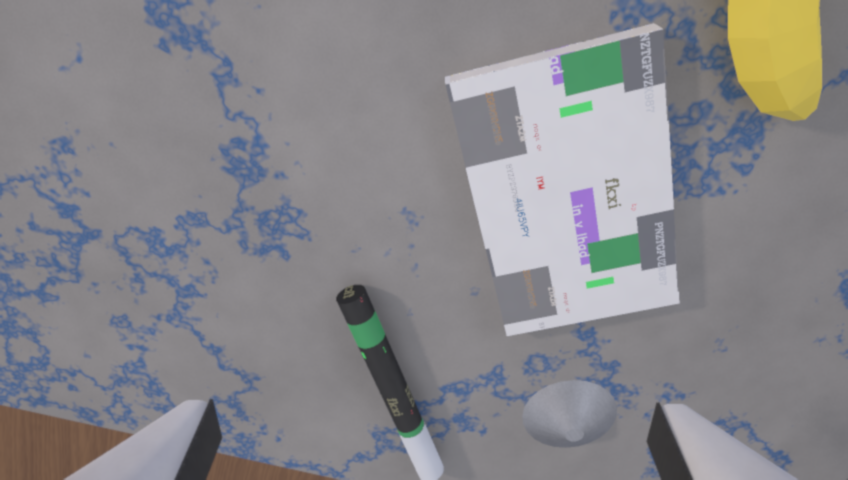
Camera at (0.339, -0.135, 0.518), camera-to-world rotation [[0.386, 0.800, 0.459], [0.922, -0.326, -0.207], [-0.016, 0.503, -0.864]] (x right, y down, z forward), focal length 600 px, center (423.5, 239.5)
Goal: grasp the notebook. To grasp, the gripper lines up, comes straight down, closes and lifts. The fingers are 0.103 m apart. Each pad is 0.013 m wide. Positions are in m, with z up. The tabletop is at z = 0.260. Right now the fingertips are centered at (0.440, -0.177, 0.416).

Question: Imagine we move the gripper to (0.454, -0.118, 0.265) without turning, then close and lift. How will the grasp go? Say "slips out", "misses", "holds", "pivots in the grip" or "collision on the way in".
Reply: holds

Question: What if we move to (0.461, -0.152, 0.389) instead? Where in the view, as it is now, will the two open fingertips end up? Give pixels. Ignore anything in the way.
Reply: (360, 373) and (722, 376)

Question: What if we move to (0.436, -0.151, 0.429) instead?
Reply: (292, 421) and (790, 425)

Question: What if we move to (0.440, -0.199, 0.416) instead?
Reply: (142, 442) and (560, 445)

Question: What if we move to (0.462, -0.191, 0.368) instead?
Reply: (262, 364) and (575, 366)

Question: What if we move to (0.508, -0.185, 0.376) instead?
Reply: (338, 467) and (633, 470)

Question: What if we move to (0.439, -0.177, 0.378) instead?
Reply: (257, 318) and (609, 320)
